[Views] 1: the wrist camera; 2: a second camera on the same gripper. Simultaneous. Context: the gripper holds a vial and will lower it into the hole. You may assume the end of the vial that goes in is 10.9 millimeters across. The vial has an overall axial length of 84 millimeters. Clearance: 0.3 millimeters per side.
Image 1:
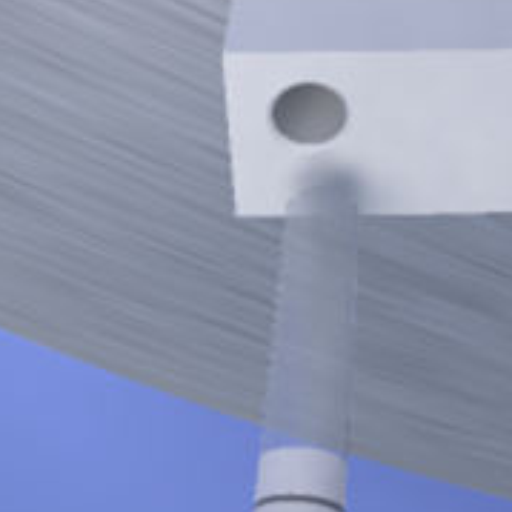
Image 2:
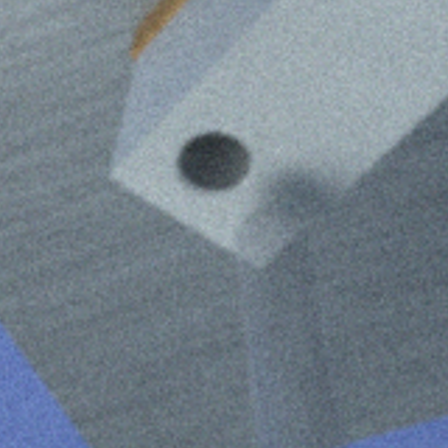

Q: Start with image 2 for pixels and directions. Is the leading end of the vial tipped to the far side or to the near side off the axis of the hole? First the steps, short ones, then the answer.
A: If it were straight, the vial would be seen about 40° from end-on
It's seen about 50° from end-on
Its rear end leans 50 - 40 = 10° to the far side, so its leading end points to the near side
Final answer: near side
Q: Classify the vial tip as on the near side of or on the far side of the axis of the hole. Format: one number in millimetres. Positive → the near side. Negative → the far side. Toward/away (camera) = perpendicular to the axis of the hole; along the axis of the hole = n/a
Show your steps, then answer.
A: Image 2: leading end at (270, 228), hole at (215, 165)
Image 1: leading end at (322, 208), hole at (309, 118)
Let g be the gap along the axis, d the offset away from image 2's camera, and s the offset to the right in image 2
s ≈ 9.0 mm
In image 2 it looks 9.0 mm out along the axis: 0.6 g + 0.8 d - 0.04 s = 9.0
In image 1 it looks 2.3 mm across the axis (right is positive): -0.76 d + 0.64 s = 2.3
Solving: g = 9.5 mm, d = 4.6 mm
Final answer: -4.6
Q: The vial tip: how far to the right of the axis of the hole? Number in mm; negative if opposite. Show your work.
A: Leading end at (270, 228), hole at (215, 165)
Gap along the axis ≈ 9.6 mm
Pushed straight in, it lands at (270, 189)
Its miss has a component of 55.7 px right
Scale that way ≈ 6.2 px/mm
Offset = 55.7 / 6.2 = 9.0 mm
Final answer: 9.0
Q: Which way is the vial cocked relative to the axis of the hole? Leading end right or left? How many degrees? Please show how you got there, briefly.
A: Leading end at (270, 228)
30 mm back along its center line: (296, 406)
If it were straight, that would be at (270, 384)
The difference has a component of 27.9 px right
At about 7.79 px/mm, that's 27.9 / 7.79 = 3.6 mm
Its rear end leans asin(3.6 / 30) = 7° that way, so its leading end points left
Final answer: left, 7°
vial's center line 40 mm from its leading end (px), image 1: (303, 452)
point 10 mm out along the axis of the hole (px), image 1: (308, 158)
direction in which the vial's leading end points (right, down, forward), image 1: [0.07, -0.65, 0.76]
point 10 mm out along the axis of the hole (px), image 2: (211, 205)
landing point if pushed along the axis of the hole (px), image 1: (322, 168)
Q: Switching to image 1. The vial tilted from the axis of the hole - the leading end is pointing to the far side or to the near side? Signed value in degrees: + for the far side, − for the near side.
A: -11
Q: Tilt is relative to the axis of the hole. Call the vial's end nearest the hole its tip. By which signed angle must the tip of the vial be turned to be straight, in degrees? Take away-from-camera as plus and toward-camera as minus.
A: +11°
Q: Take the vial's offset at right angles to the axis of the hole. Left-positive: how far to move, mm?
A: 2.2 mm
